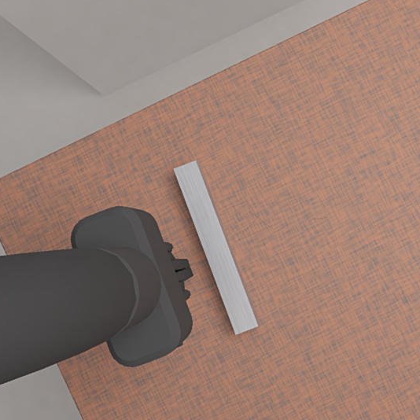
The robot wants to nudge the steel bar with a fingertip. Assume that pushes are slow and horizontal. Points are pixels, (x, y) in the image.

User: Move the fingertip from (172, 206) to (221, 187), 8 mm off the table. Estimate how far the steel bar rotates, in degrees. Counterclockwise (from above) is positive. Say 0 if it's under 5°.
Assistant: -25
